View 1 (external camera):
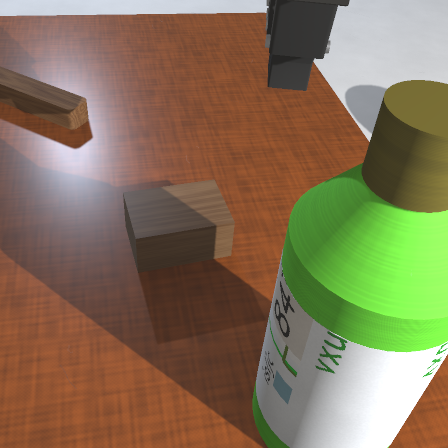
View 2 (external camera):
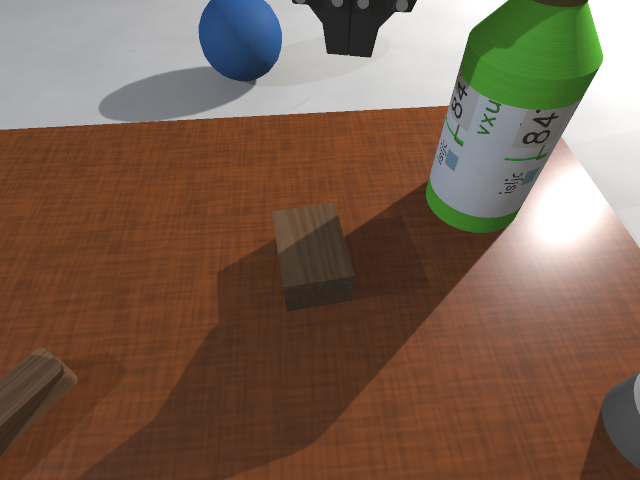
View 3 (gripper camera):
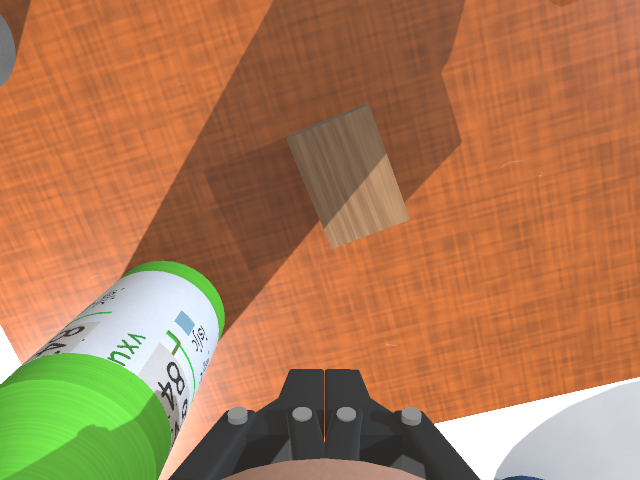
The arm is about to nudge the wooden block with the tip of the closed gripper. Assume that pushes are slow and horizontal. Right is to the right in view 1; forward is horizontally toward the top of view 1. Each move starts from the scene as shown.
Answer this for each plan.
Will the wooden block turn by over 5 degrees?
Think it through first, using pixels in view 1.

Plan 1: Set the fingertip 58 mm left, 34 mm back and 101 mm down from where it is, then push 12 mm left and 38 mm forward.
Center of mass: [177, 224]
Path: [147, 290] to [132, 236]
Looking along the push, its line passes 26 mm left of the center of mass.
Pushing on the left turns it clockwise.
Answer: Yes.

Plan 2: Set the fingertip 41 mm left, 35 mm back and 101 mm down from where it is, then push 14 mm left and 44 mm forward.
Center of mass: [177, 224]
Path: [180, 293] to [160, 230]
Looking along the push, its line passes 11 mm left of the center of mass.
Pushing on the left turns it clockwise.
Answer: Yes.
